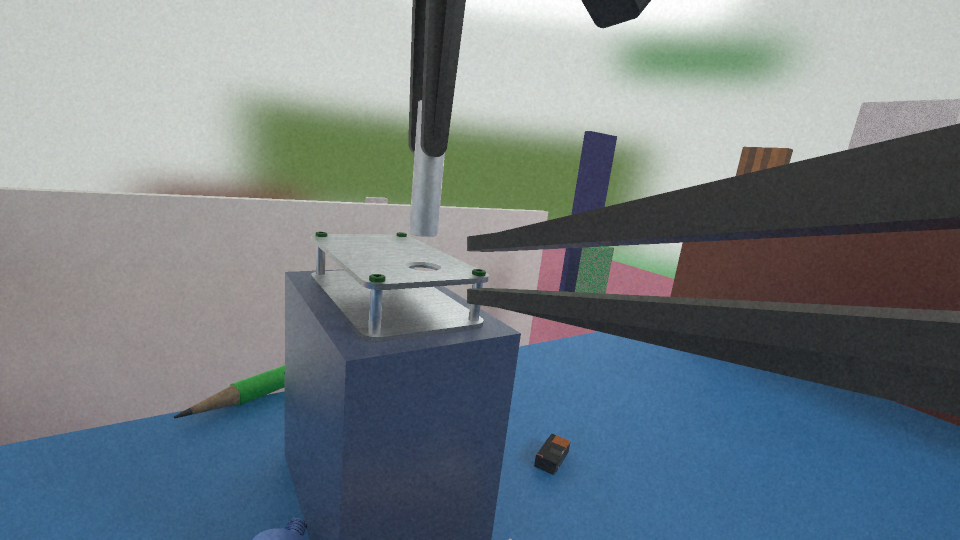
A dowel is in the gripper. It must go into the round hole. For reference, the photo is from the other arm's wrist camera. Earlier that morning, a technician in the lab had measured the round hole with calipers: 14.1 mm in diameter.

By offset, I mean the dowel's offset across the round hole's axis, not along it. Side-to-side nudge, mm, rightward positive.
1.3 mm
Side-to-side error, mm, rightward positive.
-1.3 mm
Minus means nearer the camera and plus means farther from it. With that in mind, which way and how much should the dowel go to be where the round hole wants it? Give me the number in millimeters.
+4.1 mm
